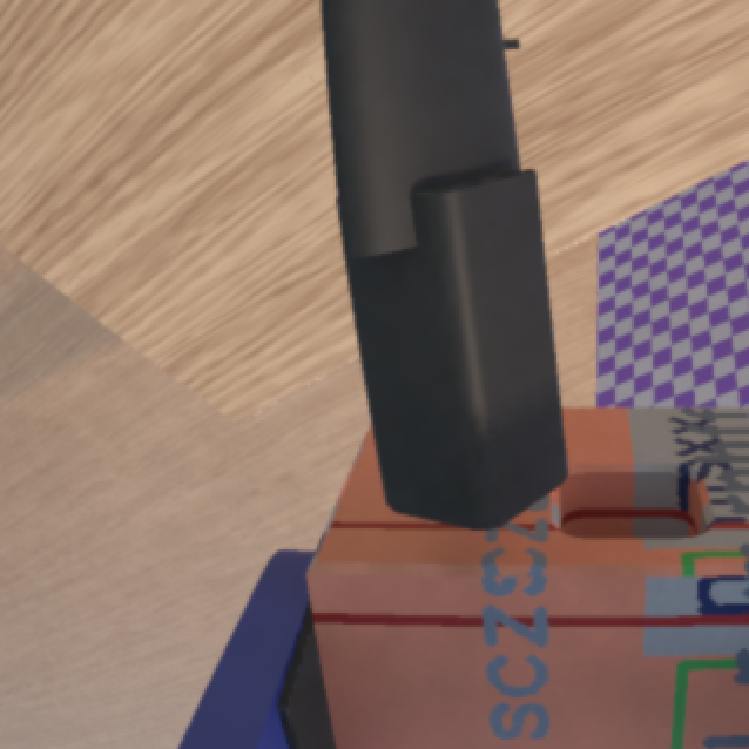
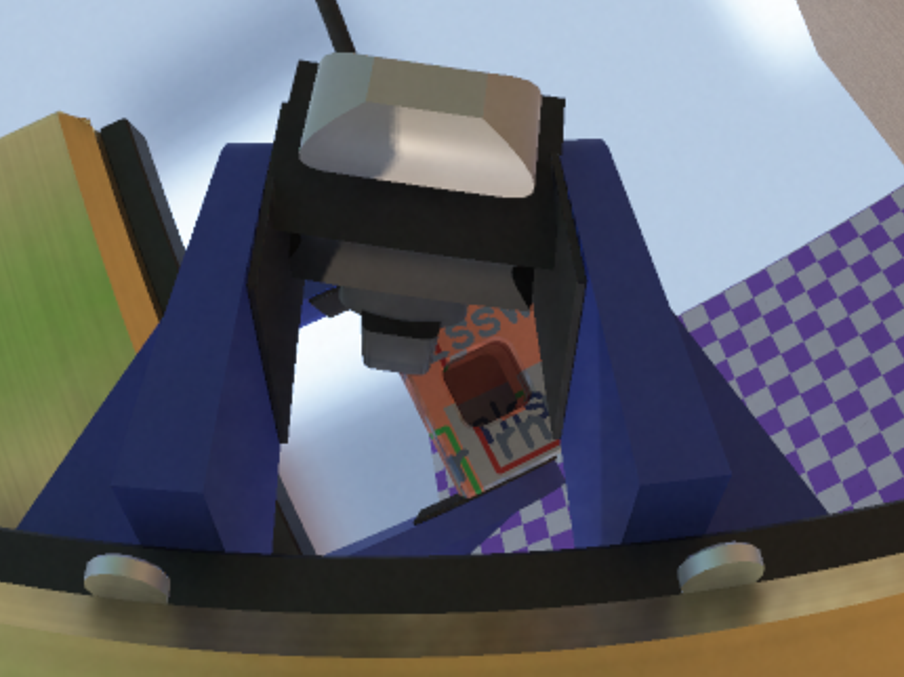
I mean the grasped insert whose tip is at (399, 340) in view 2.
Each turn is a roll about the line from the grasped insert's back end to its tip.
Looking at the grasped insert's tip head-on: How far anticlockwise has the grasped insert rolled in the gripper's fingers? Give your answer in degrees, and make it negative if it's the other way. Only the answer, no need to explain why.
9
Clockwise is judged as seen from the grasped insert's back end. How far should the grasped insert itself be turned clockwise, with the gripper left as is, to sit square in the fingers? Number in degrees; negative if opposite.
-9
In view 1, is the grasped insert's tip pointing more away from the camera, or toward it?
Away
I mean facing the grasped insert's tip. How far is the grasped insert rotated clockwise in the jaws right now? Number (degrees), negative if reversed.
-9
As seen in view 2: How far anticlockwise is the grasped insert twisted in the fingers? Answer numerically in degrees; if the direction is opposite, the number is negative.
-9
